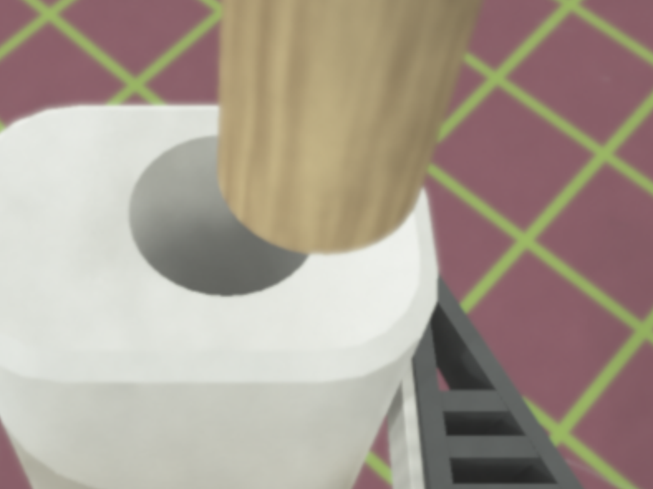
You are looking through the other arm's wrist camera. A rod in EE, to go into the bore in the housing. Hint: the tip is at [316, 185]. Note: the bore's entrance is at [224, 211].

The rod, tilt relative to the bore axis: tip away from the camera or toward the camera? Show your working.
If it were straight, the rod would be seen about 36° from end-on
It's seen about 37° from end-on
Its tail end leans 37 - 36 = 1° away from the camera, so its tip points toward the camera
Final answer: Toward

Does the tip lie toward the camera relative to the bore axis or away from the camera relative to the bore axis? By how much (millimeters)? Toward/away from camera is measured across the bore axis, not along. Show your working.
Tip at [316, 185], bore at [224, 211]
Gap along the axis ≈ 10.9 mm
Pushed straight in, it lands at [298, 276]
Its miss has a component of 56.6 px toward the camera
Scale that way ≈ 12.12 px/mm
Offset = 56.6 / 12.12 = 4.7 mm
Final answer: Toward, 4.7 mm
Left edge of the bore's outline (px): [129, 200]
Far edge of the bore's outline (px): [235, 135]
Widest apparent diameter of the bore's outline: 193 px
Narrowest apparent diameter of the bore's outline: 161 px
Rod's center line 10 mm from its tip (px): [336, 66]
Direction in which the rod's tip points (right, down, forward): [0.00, 0.54, 0.84]
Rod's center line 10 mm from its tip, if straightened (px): [337, 70]
